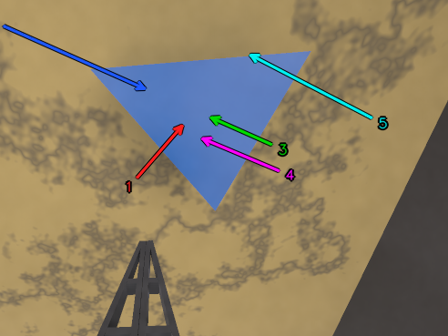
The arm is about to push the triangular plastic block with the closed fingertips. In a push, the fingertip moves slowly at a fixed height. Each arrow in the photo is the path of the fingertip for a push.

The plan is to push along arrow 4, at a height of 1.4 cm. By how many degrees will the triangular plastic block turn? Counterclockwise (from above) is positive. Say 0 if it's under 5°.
-23

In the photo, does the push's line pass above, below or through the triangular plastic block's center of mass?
Below it

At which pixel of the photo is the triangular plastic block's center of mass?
[197, 112]

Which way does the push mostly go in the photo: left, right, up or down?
left
